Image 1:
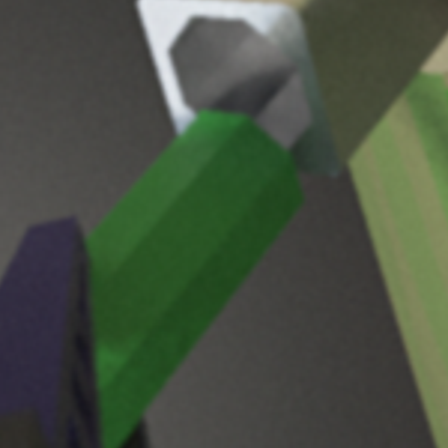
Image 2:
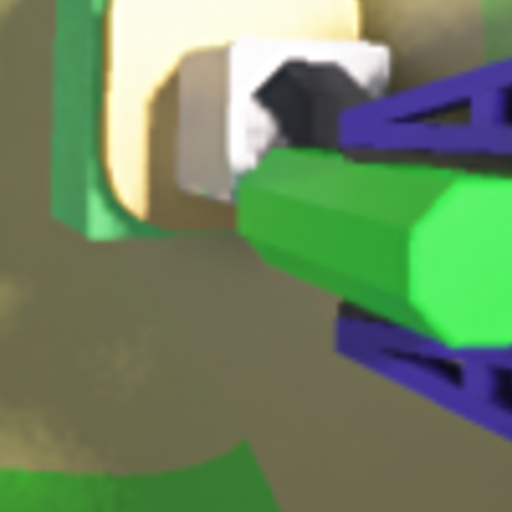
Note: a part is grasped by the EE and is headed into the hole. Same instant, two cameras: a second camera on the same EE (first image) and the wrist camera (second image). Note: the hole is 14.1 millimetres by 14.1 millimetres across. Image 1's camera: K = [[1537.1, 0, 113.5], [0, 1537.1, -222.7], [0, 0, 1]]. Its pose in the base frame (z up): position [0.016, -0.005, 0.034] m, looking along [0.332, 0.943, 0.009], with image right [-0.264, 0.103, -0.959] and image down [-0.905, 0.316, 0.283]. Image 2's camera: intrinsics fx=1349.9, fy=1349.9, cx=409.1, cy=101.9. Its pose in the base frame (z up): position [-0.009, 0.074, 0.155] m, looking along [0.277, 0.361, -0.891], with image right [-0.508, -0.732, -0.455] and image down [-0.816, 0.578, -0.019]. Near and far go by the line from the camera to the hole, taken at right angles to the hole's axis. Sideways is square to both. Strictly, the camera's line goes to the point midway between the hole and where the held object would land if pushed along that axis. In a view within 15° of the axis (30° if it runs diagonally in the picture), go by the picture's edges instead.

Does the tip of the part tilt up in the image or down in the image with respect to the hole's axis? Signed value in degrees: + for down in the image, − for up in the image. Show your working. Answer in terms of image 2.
Tip at [293, 206]
30 mm back along its center line: [402, 238]
If it were straight, that would be at [399, 232]
The difference has a component of 6.0 px down in the image
At about 11.8 px/mm, that's 6.0 / 11.8 = 0.5 mm
Its rear end leans asin(0.5 / 30) = 1° that way, so its tip points up in the image
Final answer: -1
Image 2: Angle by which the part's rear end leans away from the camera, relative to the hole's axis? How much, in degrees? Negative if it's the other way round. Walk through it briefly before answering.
If it were straight, the part would be seen about 18° from end-on
It's seen about 19° from end-on
Its rear end leans 19 - 18 = 1° away from the camera, so its tip points towards the camera
Final answer: 1
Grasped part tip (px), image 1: [243, 166]
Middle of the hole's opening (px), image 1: [237, 84]
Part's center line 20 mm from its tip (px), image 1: [124, 310]
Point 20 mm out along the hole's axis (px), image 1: [111, 219]
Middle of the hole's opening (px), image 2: [310, 123]
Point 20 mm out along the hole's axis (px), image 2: [378, 127]
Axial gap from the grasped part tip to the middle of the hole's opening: 0.3 mm
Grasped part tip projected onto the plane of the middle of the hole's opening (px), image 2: [292, 206]
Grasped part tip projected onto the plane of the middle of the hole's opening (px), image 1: [245, 164]
